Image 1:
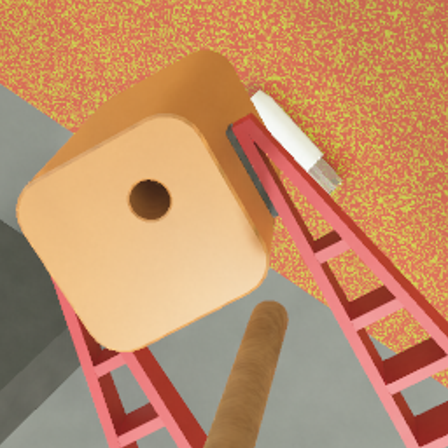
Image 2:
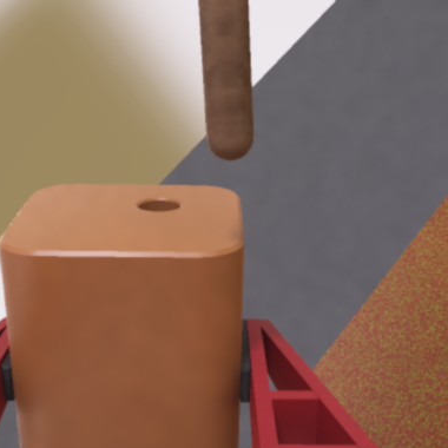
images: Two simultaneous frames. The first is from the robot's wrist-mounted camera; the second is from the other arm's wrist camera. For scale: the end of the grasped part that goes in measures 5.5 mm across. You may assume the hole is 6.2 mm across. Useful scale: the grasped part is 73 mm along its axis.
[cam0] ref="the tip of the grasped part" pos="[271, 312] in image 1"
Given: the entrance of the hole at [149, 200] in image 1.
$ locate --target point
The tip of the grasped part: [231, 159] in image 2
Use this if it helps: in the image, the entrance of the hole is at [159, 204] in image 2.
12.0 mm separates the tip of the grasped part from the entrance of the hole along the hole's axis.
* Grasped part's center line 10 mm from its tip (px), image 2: [226, 71]
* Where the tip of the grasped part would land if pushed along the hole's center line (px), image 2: [229, 256]
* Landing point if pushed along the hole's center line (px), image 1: [274, 286]
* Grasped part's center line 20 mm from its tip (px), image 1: [255, 365]
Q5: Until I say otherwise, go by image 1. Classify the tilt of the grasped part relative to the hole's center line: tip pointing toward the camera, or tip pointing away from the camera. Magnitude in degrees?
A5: 2° toward
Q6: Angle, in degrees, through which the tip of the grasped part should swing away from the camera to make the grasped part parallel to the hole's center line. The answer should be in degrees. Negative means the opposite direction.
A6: 2
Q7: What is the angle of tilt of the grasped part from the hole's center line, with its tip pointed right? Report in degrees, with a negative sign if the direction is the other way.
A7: 4
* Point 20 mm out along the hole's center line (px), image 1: [130, 237]
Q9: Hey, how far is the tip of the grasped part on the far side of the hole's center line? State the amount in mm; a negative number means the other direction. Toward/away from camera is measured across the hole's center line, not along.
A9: 7.7
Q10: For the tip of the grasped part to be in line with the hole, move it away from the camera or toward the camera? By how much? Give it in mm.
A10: 7.7 mm toward
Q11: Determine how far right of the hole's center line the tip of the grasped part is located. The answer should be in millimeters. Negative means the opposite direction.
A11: 21.8
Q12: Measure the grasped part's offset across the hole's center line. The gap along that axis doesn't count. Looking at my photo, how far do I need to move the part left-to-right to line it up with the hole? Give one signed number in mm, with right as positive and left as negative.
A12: -21.8 mm
